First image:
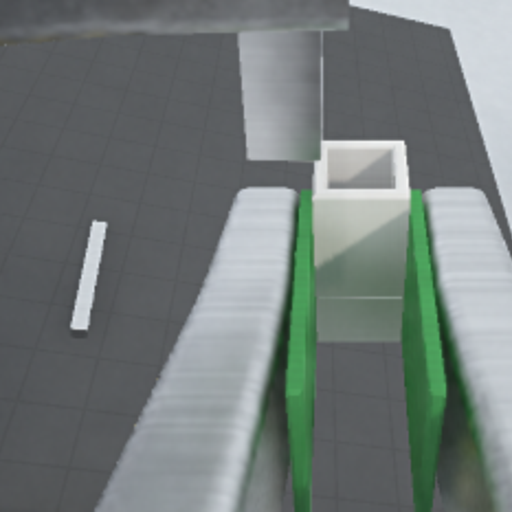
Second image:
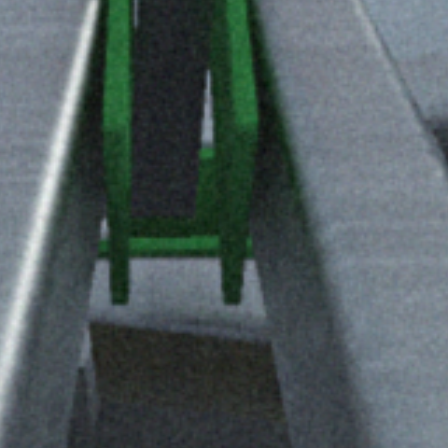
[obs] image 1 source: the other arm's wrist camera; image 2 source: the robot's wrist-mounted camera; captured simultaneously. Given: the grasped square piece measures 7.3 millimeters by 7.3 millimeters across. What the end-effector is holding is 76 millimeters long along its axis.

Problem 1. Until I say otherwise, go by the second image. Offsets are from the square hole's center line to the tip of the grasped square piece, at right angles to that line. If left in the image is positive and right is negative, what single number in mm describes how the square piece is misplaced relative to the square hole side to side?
-10.4 mm
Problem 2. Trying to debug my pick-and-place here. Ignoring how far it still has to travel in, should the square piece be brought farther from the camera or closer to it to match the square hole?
Farther
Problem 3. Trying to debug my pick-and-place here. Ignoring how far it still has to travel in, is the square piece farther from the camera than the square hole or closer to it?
Closer
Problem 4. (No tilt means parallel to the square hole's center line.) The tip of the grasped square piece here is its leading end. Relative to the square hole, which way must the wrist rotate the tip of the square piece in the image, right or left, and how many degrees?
Right, 2 degrees
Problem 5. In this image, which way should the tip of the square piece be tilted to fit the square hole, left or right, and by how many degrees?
Right, 2 degrees
